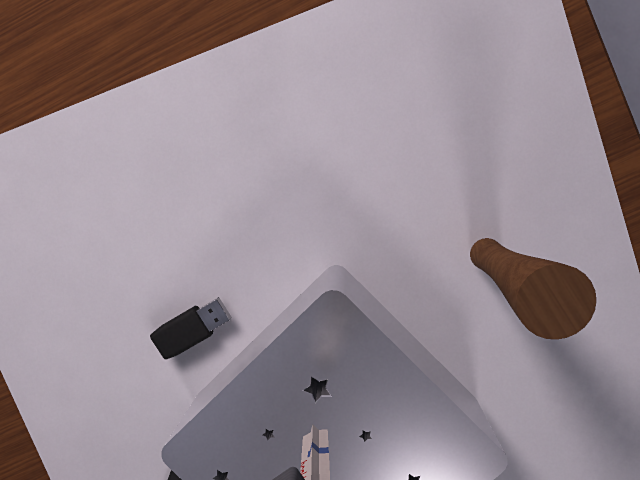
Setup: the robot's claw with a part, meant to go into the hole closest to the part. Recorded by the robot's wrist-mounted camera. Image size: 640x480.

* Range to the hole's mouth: 21.0 cm
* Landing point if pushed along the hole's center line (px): (321, 393)
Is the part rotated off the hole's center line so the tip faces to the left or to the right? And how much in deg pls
3° left
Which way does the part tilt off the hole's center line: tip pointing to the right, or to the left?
Left
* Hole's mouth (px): (317, 389)
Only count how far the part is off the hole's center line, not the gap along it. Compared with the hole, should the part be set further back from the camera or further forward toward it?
Further forward
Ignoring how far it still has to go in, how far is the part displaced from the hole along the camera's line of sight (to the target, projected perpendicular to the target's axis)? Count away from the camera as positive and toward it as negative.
+1.6 mm
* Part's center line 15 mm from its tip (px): (316, 456)
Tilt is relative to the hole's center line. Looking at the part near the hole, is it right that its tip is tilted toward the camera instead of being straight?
No
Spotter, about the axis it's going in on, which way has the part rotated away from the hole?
Clockwise
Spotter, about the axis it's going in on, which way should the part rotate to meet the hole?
Counterclockwise
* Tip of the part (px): (316, 436)
